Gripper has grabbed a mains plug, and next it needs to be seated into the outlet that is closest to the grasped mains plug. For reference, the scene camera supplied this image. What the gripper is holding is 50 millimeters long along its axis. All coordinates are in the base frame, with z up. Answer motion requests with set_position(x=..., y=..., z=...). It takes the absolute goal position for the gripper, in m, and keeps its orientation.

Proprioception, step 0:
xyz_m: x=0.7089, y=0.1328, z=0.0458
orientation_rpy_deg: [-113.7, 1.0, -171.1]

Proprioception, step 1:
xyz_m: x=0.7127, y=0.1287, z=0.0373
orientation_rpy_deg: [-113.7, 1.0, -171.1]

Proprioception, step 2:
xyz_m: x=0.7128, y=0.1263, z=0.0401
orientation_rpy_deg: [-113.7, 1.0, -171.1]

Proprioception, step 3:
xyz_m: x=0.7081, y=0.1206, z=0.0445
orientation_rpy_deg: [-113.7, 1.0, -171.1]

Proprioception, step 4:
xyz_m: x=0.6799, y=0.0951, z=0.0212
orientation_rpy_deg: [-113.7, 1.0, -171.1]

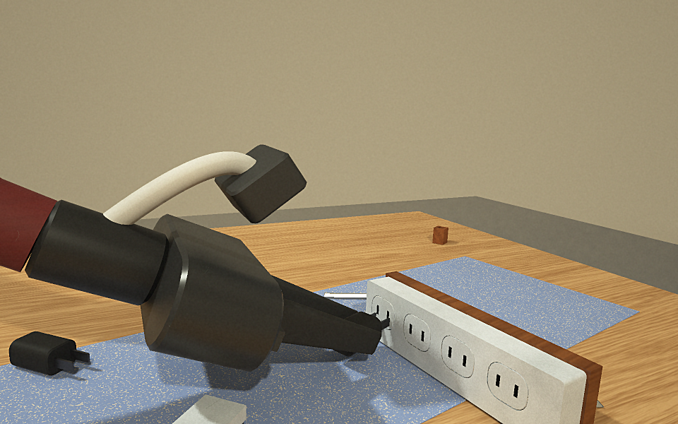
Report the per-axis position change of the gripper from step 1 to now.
x=-0.0328, y=-0.0336, z=-0.0161

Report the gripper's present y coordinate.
0.0951
